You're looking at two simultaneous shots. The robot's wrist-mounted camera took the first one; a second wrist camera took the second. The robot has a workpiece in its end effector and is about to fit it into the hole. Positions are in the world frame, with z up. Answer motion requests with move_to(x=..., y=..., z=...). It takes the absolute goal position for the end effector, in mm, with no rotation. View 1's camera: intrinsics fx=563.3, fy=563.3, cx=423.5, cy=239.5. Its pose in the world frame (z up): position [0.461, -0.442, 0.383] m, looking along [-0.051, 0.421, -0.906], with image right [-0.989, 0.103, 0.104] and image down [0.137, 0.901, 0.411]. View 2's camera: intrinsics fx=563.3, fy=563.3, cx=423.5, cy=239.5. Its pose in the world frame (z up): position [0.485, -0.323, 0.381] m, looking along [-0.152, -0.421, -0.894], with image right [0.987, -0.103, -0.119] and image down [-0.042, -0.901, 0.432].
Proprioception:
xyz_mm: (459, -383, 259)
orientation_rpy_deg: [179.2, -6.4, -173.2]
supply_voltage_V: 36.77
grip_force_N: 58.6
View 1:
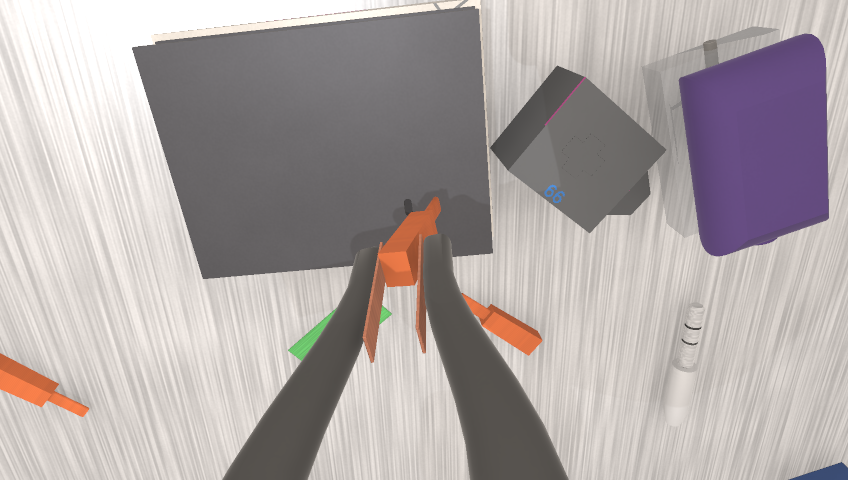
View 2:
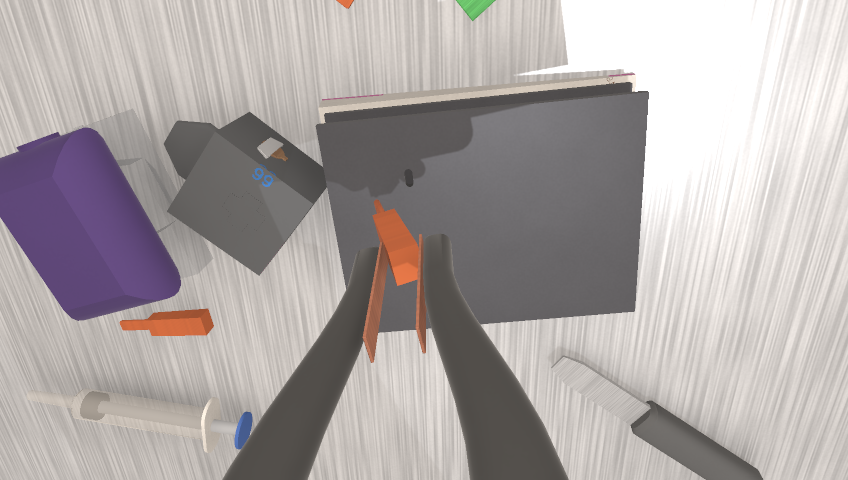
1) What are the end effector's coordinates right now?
(459, -383, 259)
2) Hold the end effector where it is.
move_to(x=459, y=-383, z=259)
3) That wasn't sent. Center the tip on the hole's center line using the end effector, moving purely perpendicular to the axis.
move_to(x=468, y=-379, z=258)
